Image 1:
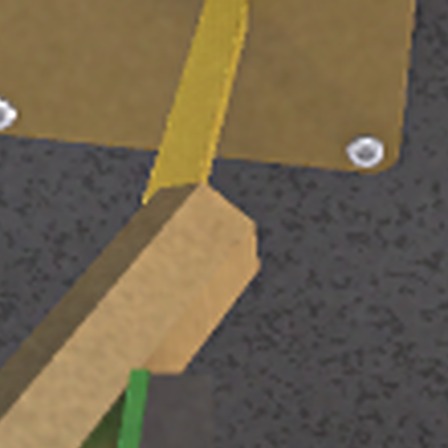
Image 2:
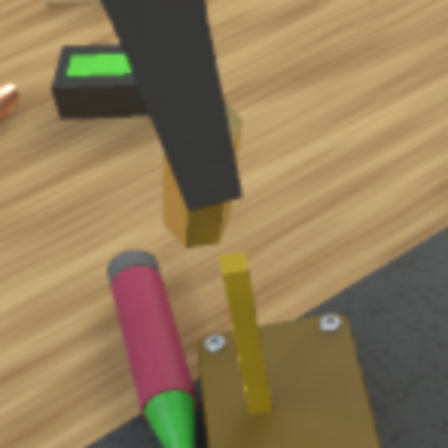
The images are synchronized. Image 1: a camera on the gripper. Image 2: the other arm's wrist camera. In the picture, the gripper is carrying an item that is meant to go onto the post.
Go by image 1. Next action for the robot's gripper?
Swing the item's tail end 20 degrees right and 13 degrees toward the camera, pivoting on its leading end. Roll it 4 degrees clockwise, as seen from its tail end. Shift the item 0.5 cm left and 0.8 cm away from the camera. Then push it straight on.
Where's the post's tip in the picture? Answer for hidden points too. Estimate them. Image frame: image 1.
[168, 219]
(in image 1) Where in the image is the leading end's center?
[209, 227]
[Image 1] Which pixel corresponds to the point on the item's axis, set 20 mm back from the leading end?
[116, 341]
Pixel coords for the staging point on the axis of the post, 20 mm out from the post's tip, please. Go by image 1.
[138, 325]
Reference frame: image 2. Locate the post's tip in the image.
[233, 262]
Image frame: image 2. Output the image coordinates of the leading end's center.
[197, 220]
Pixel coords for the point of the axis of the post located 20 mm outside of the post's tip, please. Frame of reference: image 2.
[222, 198]
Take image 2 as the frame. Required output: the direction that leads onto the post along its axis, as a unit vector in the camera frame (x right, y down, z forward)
[0.04, 0.65, 0.76]
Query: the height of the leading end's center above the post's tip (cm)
0.9 cm
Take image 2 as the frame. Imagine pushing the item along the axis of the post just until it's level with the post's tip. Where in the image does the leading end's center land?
[202, 248]
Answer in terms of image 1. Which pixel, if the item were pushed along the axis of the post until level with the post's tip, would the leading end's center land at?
[219, 183]
